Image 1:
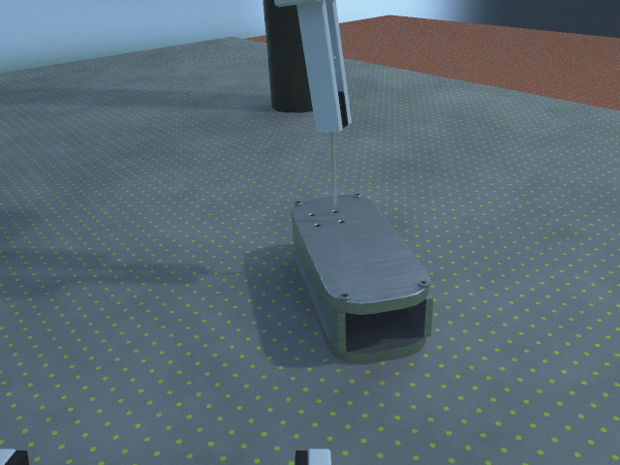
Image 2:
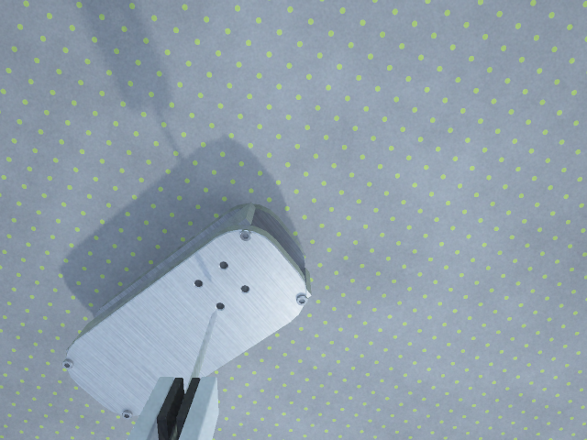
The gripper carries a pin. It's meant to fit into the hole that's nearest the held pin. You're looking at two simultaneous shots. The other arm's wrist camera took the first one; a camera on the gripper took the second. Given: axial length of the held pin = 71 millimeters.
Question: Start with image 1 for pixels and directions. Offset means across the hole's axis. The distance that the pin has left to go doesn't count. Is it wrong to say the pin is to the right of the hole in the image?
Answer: Yes
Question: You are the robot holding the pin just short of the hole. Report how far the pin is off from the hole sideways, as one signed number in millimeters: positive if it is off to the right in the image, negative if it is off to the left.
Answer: -3.0 mm
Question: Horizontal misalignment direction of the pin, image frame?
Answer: left
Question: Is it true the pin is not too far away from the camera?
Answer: No
